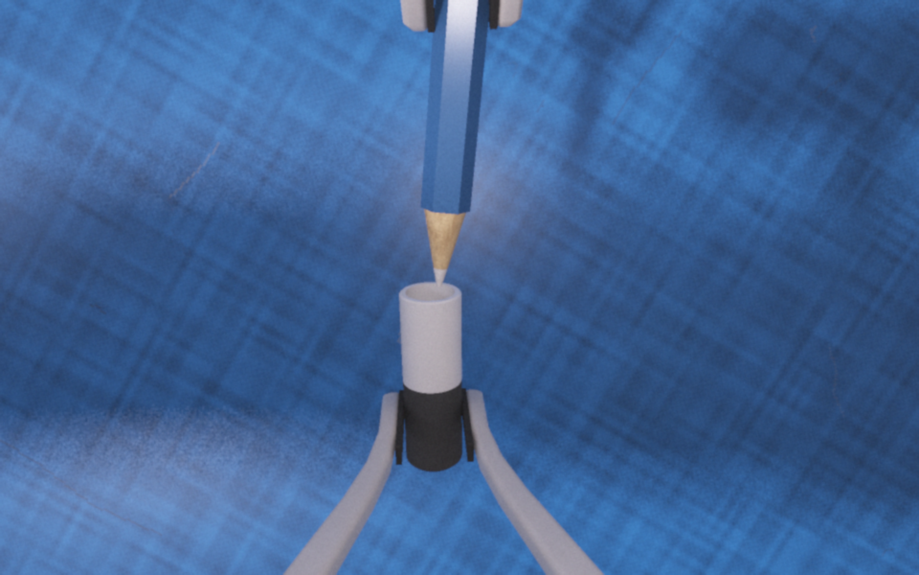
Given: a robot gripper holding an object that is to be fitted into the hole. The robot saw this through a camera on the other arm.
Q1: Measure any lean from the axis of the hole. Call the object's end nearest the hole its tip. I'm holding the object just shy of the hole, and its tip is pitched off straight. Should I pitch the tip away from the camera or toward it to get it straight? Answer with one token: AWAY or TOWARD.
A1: AWAY
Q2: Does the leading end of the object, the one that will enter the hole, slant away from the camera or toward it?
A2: toward
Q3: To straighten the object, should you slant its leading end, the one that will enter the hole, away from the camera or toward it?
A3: away
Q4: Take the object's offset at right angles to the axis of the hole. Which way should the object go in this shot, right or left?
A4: It should go left.
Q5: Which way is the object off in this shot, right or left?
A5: It's off to the right.
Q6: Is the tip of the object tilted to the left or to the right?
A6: The tip is tilted to the left.
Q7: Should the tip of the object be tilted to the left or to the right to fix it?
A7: The tip should be tilted to the right.
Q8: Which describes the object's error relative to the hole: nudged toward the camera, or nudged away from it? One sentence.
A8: It's nudged toward the camera.
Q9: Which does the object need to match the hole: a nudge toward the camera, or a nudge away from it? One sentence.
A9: It needs a nudge away from the camera.
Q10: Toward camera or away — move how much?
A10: 20.5 mm away from the camera.
